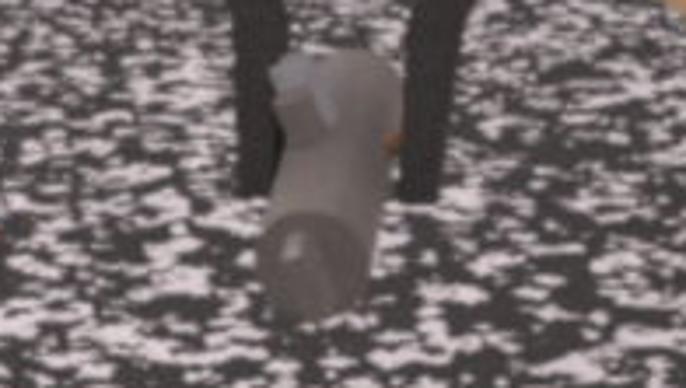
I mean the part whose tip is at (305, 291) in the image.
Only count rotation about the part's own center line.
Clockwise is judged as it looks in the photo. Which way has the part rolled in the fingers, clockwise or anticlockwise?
anticlockwise
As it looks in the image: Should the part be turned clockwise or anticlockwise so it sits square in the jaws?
clockwise
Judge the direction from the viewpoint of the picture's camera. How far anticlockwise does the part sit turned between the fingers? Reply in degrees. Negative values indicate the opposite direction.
+21
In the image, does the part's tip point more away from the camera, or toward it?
toward
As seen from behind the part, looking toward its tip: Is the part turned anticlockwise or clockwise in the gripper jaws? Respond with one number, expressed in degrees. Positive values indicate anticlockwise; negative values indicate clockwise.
-21
